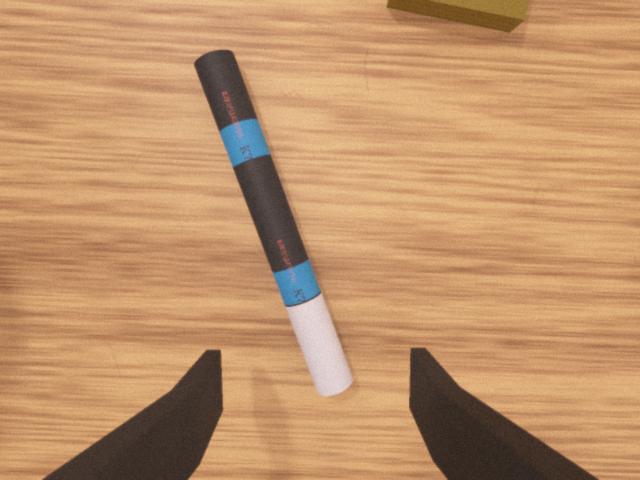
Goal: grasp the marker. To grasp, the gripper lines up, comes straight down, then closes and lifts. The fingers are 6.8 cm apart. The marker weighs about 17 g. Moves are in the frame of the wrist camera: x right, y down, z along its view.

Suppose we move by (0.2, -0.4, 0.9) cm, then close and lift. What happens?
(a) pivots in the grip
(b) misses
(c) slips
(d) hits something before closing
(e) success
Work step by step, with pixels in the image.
Open fingertips: (234, 361) and (409, 359)
Their height above the table: 2.1 cm
Way in: clear.
Between the pads: nothing. They close 0.5 cm short of it.
Answer: b

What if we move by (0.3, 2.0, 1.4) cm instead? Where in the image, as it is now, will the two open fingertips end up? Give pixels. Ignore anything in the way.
(239, 418) and (410, 416)

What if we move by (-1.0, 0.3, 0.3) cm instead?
(197, 385) and (381, 383)
